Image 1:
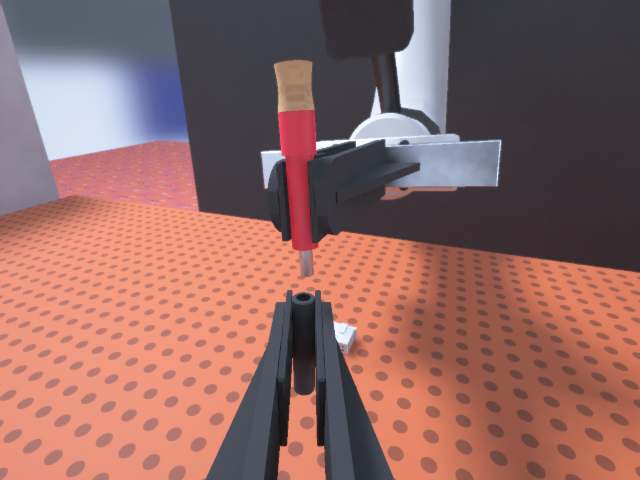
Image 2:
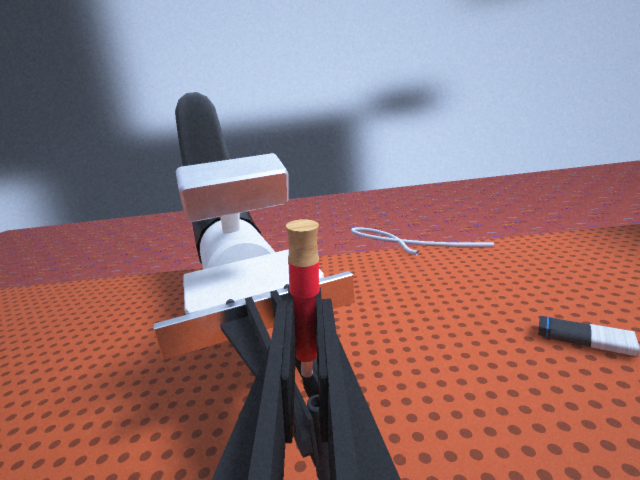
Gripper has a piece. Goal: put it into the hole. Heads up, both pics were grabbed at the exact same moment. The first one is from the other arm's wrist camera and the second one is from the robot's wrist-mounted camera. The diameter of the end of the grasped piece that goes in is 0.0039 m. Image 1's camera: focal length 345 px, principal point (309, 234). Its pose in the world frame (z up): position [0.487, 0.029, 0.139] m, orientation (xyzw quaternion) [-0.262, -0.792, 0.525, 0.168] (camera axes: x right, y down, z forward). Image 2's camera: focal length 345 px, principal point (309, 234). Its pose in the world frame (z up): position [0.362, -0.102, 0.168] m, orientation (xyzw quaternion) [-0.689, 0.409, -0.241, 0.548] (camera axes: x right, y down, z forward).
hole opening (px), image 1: (303, 297)
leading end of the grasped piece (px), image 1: (307, 274)
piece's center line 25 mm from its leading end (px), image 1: (301, 184)
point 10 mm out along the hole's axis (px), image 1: (303, 266)
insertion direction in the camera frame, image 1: [0.00, 0.94, 0.34]
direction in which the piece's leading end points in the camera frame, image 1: [0.06, 0.96, 0.27]
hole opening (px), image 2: (317, 401)
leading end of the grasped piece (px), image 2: (307, 373)
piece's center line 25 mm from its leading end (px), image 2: (305, 311)
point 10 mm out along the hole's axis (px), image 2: (314, 378)
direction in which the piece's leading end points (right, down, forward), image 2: [0.02, 0.92, 0.38]
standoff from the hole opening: 0.0095 m
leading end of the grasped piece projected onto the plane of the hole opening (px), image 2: (310, 395)
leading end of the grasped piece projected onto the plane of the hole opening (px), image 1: (307, 304)

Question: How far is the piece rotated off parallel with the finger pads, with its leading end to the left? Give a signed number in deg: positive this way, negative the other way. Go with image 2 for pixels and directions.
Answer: 0

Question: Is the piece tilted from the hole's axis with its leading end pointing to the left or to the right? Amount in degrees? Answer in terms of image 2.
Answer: left, 5 deg

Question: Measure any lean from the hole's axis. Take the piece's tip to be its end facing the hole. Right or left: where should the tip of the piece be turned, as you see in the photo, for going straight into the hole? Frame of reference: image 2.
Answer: right

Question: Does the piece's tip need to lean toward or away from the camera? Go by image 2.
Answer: It needs to lean toward the camera.

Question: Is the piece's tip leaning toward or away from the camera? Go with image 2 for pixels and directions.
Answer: It's leaning away from the camera.

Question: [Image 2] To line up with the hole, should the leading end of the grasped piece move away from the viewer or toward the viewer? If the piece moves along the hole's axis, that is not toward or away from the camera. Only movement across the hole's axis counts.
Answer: toward

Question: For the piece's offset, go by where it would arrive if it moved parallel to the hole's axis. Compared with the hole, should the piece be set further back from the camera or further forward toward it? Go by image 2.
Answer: Further forward

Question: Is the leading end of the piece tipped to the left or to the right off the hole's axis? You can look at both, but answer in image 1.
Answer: right

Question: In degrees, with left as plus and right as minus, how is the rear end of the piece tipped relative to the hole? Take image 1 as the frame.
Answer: +3°

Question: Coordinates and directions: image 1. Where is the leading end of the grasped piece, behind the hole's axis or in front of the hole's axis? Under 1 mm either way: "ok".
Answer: in front

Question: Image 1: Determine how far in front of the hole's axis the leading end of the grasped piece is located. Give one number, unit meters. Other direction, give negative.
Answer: 0.0038
